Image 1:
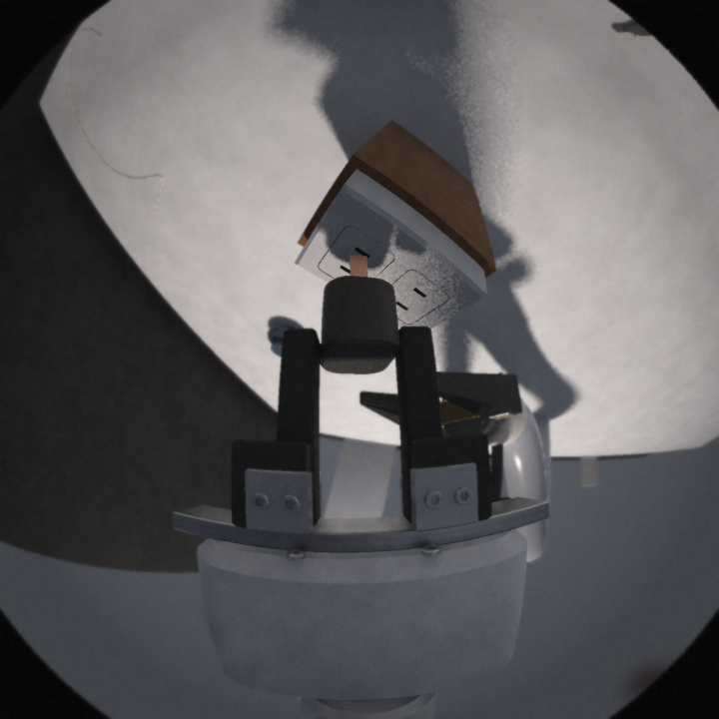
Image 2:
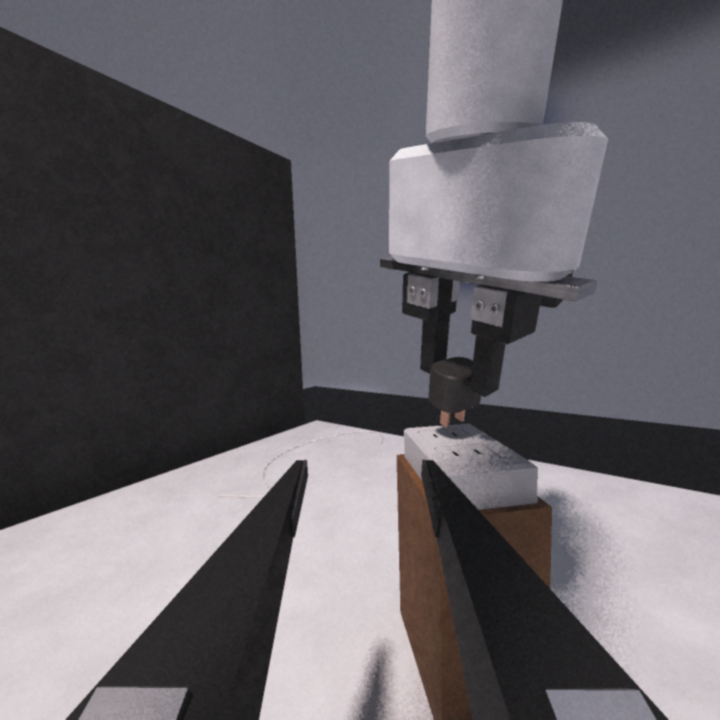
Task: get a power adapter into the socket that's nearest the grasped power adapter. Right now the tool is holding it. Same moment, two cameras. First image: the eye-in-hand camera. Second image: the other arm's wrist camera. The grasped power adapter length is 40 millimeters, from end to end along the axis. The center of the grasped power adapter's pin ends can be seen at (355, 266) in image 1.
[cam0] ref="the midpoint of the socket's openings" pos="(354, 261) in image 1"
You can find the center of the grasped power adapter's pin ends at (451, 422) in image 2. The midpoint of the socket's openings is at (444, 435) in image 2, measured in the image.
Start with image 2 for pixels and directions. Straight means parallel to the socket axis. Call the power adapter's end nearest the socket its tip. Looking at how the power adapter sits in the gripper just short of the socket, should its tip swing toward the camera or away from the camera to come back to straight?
Its tip should swing 18° toward the camera.
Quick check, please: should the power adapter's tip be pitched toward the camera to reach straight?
Yes
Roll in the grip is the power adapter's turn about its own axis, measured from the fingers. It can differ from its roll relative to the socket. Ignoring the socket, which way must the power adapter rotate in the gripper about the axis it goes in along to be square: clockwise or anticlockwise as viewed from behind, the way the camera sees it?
anticlockwise
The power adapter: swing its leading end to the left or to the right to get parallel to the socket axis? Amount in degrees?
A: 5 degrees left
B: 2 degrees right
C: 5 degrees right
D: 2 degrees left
C
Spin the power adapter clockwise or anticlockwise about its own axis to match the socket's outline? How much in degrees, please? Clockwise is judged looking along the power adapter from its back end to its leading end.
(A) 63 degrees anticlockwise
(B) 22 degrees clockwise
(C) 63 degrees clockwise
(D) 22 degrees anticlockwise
B
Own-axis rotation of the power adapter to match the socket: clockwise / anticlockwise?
Clockwise
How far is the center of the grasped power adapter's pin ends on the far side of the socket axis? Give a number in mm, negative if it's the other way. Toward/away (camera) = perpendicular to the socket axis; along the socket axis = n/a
+1.6
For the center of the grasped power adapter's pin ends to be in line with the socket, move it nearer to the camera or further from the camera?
Nearer
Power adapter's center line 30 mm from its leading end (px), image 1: (357, 334)
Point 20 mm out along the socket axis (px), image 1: (341, 293)
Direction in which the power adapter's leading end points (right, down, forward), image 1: [-0.03, -0.94, 0.35]
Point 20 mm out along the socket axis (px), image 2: (444, 404)
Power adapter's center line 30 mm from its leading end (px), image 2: (456, 380)
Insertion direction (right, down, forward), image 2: [0.04, 0.99, 0.10]
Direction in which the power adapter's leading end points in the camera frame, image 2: [0.02, 0.91, 0.41]
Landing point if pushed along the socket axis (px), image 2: (451, 434)
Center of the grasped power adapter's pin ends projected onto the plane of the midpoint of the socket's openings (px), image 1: (360, 255)
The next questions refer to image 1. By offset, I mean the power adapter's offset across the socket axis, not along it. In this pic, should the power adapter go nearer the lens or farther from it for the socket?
Farther
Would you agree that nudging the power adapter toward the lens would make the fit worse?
Yes
